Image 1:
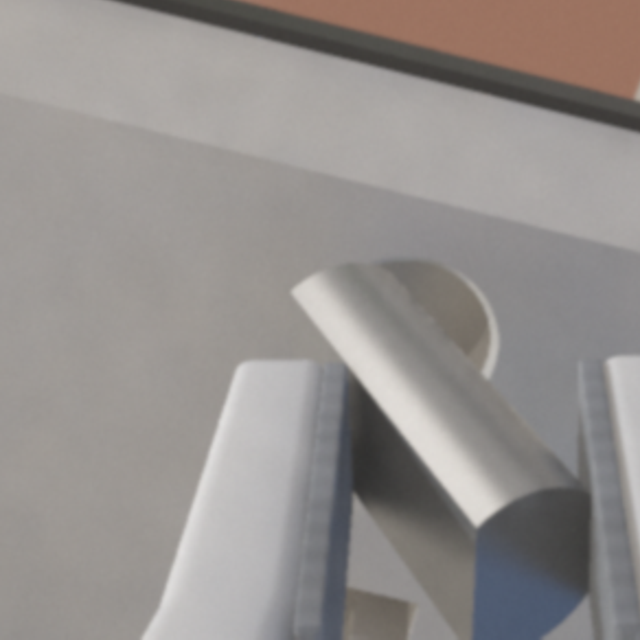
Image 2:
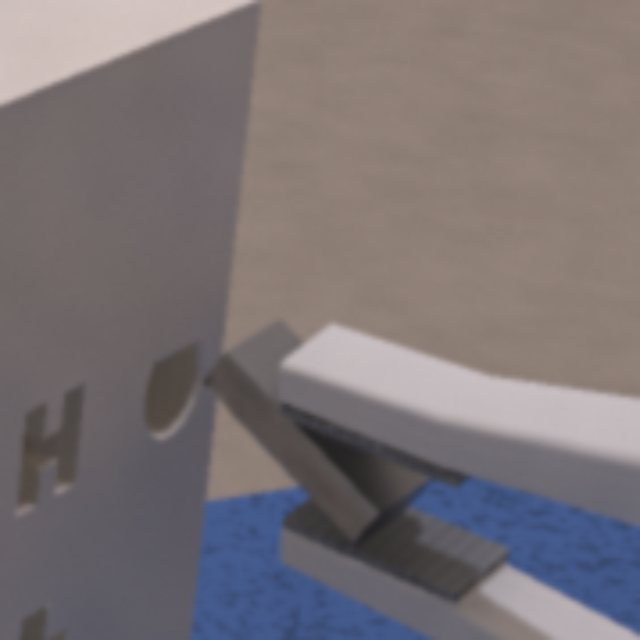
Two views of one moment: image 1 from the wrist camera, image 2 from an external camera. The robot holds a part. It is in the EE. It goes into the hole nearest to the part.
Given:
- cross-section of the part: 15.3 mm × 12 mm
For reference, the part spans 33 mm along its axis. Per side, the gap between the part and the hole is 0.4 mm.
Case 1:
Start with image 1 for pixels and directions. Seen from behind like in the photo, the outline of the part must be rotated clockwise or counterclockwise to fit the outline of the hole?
clockwise
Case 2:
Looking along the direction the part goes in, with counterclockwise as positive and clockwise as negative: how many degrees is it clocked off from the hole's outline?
15.4°
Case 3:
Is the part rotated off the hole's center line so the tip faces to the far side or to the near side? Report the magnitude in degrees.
Near side, 6.5°
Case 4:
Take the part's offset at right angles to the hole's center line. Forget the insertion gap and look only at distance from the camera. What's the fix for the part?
Move it away from the camera.
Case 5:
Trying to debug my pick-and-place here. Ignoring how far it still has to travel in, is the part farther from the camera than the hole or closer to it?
Closer
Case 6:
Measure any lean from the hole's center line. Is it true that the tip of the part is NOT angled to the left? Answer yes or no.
no
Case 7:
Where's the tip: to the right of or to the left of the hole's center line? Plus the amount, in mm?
Left, 6.7 mm
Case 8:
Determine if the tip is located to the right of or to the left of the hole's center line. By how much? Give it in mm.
Left, 6.7 mm
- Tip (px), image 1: (335, 337)
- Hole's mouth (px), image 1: (407, 340)
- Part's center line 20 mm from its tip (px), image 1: (441, 470)
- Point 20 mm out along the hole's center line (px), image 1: (397, 447)
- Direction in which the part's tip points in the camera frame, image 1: [-0.47, -0.37, 0.80]
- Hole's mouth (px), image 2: (174, 384)
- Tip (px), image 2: (242, 351)
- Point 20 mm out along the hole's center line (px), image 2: (292, 420)
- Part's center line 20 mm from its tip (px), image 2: (333, 447)
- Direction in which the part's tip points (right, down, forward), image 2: [-0.60, -0.70, 0.38]
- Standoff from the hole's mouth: 9.1 mm
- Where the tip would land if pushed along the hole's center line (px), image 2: (189, 335)
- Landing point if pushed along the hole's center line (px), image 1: (343, 294)
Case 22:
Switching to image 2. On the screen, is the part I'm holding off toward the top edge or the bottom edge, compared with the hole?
top
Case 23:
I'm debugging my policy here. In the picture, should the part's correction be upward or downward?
Downward
